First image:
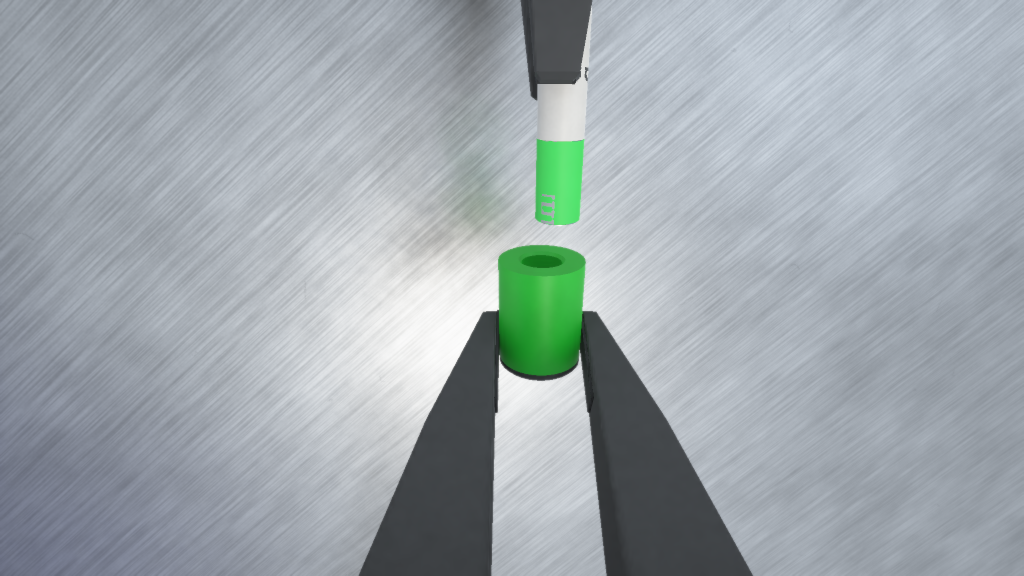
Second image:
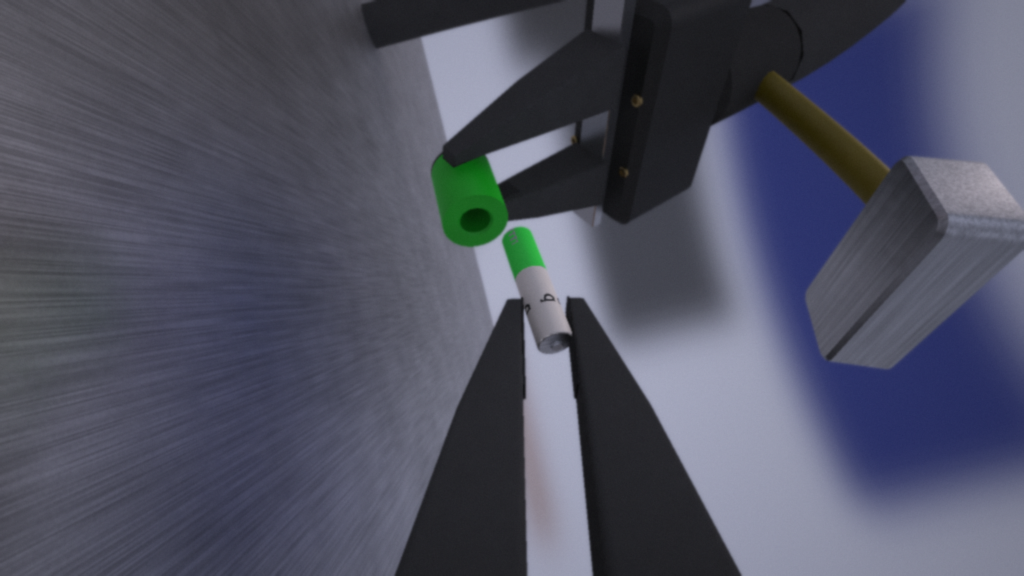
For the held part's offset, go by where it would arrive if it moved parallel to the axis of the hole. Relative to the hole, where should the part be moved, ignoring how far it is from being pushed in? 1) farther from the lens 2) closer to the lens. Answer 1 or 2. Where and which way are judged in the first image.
1
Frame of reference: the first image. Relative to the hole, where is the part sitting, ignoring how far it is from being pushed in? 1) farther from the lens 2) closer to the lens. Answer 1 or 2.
2
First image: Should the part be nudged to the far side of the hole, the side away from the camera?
Yes
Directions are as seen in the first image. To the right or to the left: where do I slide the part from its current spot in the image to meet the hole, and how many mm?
To the left, 3.6 mm
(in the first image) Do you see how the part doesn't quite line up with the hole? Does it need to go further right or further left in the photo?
It needs to go further left.
